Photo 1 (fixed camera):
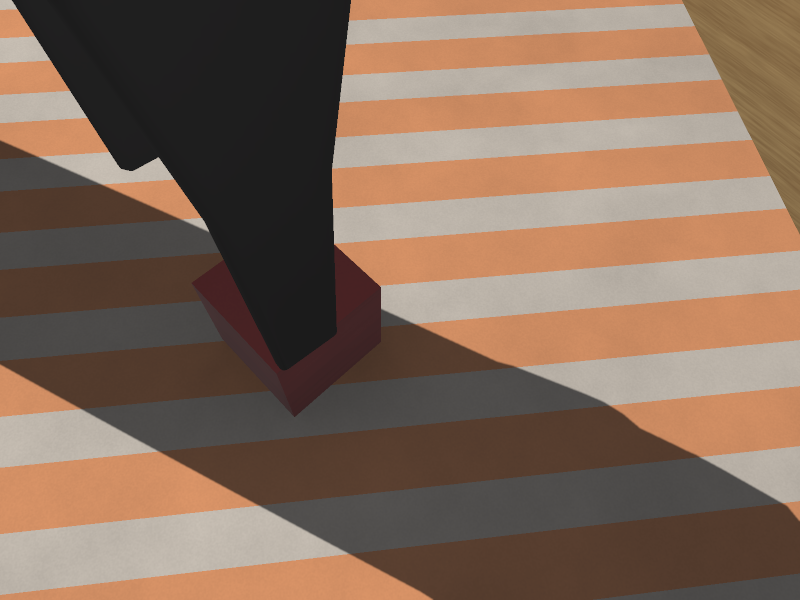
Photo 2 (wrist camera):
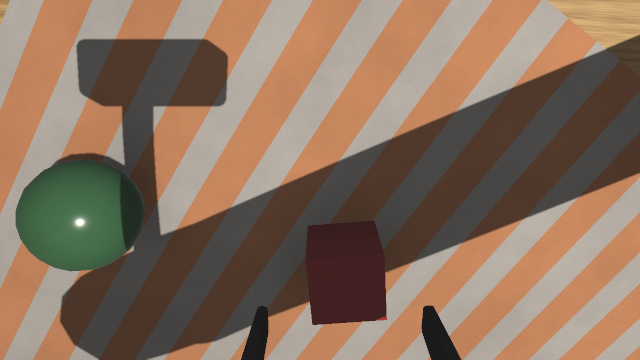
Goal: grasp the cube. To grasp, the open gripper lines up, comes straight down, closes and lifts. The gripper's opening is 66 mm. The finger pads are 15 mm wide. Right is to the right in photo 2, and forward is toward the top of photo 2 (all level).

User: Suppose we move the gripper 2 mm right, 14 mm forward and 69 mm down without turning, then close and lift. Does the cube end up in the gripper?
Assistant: No.

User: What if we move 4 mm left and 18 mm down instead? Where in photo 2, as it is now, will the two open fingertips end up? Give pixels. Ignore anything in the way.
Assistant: (265, 292) and (404, 292)

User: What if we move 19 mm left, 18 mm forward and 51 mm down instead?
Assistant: (242, 227) and (365, 227)
